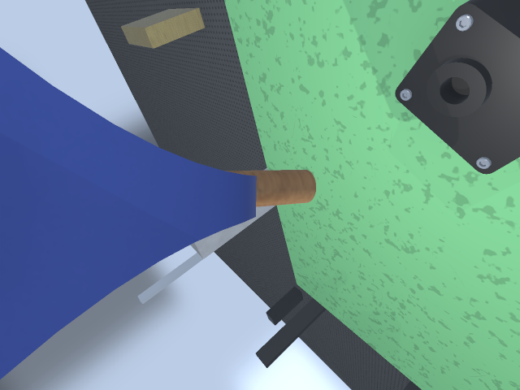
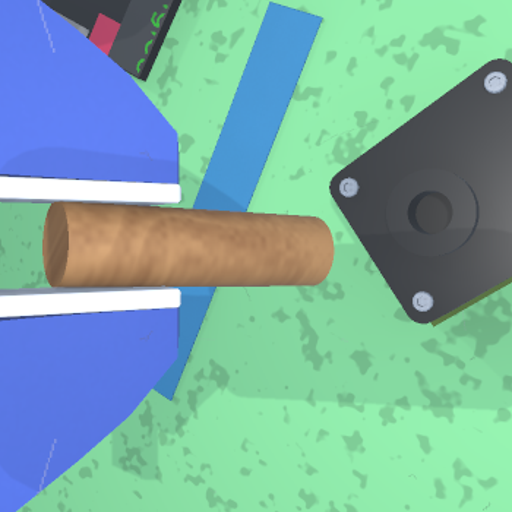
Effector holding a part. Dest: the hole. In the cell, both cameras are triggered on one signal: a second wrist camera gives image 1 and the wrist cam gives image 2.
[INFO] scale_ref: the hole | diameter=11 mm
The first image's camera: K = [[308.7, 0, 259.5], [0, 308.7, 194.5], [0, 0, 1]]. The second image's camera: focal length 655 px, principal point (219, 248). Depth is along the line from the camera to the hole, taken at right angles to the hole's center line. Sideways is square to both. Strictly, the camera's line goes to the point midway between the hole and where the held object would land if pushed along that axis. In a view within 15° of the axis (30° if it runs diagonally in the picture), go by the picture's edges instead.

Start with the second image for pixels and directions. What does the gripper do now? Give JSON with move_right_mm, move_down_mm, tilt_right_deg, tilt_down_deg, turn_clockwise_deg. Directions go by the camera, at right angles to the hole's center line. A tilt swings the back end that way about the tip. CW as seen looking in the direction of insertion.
{"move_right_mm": 2.2, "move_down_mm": -8.2, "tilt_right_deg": 30, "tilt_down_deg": 2, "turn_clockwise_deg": 0}
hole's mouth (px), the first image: (454, 91)
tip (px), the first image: (305, 186)
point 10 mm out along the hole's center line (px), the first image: (440, 101)
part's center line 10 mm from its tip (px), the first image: (279, 187)
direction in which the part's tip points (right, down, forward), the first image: [0.86, -0.05, 0.50]
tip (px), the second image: (310, 251)
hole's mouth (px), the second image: (429, 212)
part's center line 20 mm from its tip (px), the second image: (196, 247)
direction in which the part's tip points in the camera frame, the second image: [0.86, 0.02, 0.51]
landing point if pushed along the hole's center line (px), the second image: (420, 245)
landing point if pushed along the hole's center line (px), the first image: (432, 90)

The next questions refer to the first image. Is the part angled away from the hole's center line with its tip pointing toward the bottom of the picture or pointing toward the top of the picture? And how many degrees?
down, 25.9°

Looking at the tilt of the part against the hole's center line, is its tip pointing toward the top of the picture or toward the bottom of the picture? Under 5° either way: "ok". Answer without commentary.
down
